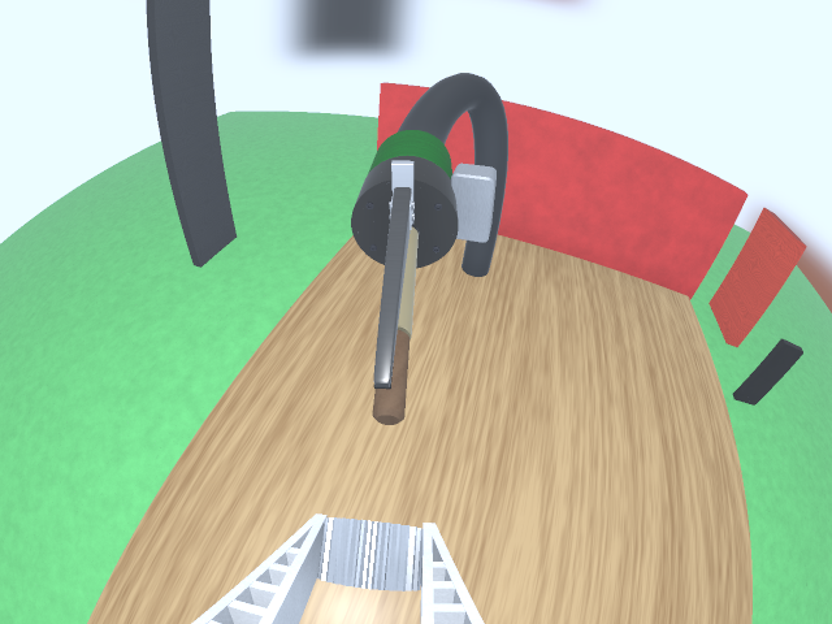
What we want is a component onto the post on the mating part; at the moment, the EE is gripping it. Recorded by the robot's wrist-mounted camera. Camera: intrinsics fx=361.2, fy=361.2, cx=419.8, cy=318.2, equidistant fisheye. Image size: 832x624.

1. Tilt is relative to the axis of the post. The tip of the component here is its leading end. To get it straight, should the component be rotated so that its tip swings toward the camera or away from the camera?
Away from the camera

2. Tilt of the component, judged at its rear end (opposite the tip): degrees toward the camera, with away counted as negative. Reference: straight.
-4°

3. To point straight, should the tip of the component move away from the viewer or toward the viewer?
away

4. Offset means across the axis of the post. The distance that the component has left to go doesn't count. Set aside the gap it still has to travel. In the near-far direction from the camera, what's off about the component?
It's too near the camera.

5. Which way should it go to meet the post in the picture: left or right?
Right

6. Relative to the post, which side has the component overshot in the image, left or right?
Left
